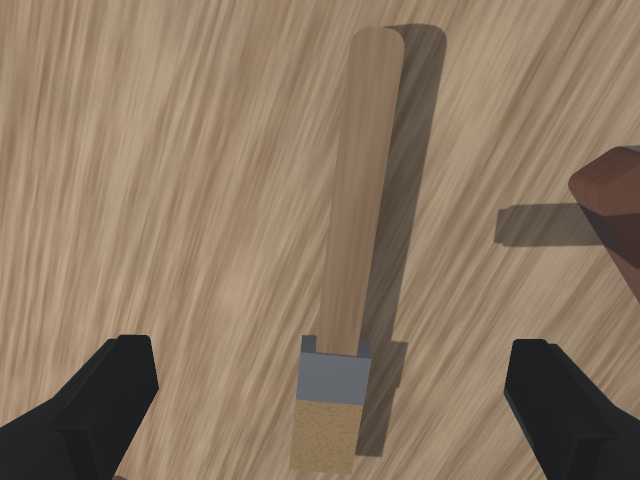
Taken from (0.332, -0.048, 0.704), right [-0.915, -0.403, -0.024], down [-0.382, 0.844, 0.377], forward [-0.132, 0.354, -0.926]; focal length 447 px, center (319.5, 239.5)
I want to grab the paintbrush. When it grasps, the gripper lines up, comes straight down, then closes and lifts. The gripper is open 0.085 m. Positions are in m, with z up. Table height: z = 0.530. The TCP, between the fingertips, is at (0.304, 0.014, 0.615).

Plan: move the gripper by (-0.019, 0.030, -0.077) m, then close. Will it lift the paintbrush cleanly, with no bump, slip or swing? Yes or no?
Yes
